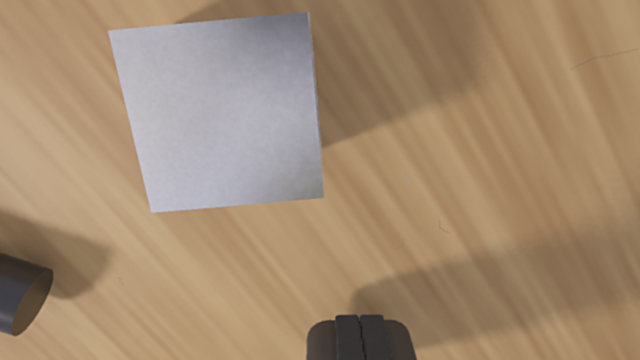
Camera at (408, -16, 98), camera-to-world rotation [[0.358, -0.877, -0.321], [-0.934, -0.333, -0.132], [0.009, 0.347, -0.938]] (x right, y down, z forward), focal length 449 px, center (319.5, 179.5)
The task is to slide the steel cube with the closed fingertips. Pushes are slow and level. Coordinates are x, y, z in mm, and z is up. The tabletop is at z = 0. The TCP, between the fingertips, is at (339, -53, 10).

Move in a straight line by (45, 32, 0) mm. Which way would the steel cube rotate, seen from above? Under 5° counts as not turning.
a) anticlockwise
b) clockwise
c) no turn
a
